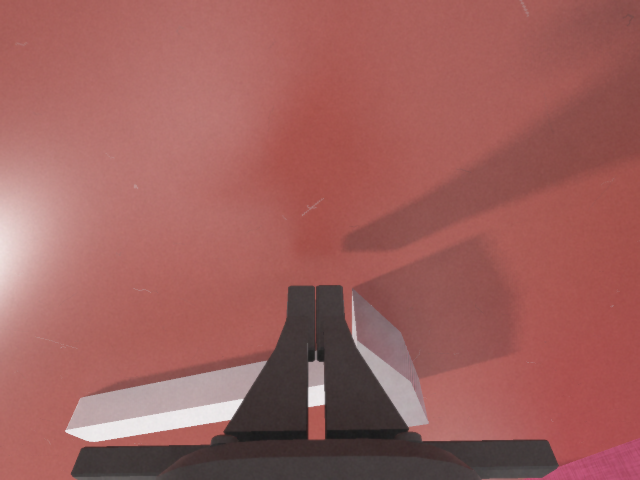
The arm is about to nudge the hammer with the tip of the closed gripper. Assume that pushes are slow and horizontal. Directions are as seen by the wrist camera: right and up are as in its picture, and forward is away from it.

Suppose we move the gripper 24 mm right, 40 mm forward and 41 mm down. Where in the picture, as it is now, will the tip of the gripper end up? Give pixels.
[371, 372]

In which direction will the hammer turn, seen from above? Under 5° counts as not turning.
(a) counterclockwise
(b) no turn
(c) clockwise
c

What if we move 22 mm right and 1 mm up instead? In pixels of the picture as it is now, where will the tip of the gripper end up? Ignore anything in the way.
[382, 289]

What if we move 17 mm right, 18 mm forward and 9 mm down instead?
[361, 308]
